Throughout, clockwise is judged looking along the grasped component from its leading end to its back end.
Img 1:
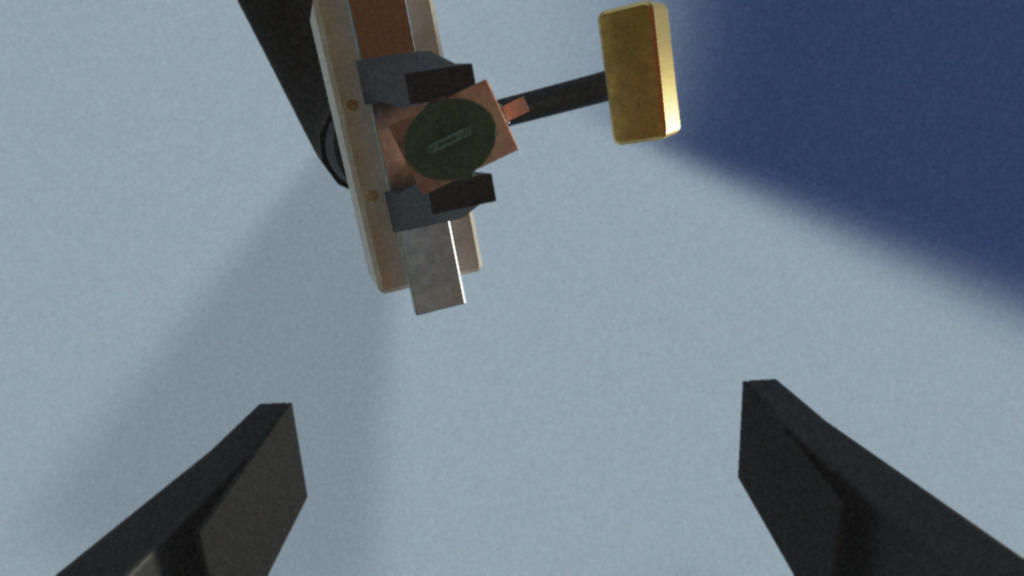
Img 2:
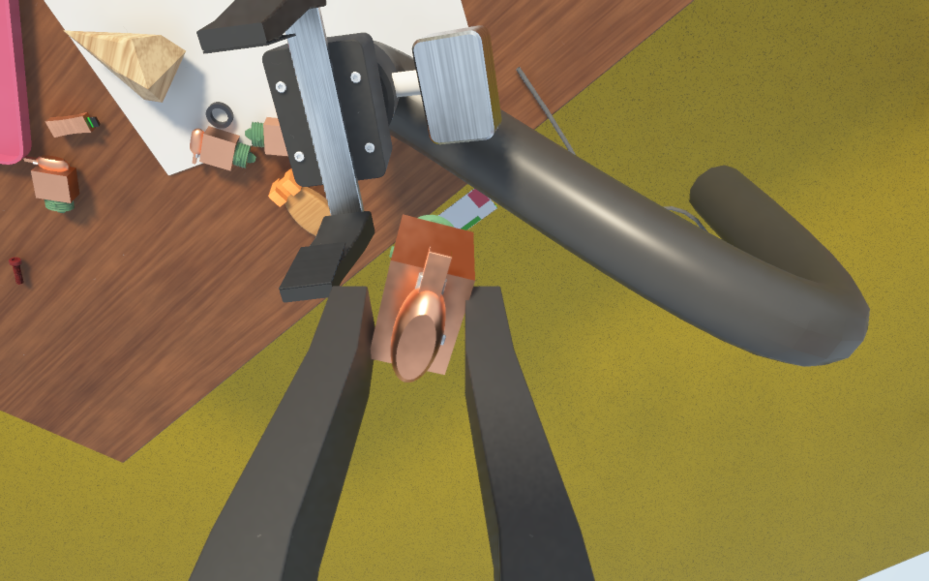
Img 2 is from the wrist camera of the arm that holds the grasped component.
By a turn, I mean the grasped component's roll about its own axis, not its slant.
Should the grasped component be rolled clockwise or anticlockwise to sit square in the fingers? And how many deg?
clockwise, 15°

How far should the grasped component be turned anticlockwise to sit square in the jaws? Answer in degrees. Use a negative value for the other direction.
-15

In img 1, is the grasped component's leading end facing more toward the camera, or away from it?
toward
